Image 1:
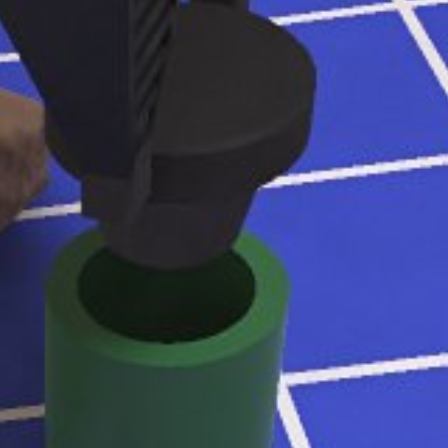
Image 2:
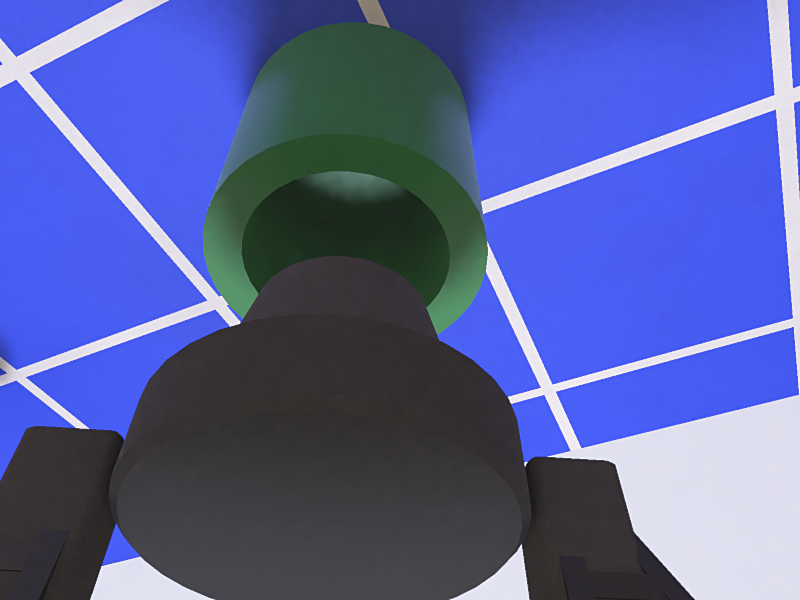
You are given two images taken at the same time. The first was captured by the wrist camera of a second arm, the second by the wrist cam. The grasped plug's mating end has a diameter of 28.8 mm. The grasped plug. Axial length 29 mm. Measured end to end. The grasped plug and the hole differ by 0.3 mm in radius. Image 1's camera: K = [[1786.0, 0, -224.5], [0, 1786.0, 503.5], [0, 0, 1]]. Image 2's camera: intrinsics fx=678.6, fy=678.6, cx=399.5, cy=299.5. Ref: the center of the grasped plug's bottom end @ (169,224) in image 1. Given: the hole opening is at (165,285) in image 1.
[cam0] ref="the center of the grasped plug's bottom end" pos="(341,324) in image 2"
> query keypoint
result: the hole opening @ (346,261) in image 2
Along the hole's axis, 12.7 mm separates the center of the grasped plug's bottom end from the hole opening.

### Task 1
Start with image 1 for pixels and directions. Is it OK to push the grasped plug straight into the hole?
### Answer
Yes. It's lined up and straight, so push it straight in.
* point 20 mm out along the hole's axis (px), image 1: (171,187)
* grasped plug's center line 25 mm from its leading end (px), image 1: (177,93)
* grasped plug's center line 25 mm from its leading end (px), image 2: (325,497)
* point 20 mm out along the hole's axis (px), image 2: (336,366)
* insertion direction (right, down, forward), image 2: [0.00, -0.67, 0.74]
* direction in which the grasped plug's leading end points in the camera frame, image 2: [0.00, -0.67, 0.74]
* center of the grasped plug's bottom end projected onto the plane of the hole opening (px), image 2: (347,261)
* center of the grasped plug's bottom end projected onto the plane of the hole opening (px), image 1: (166,284)
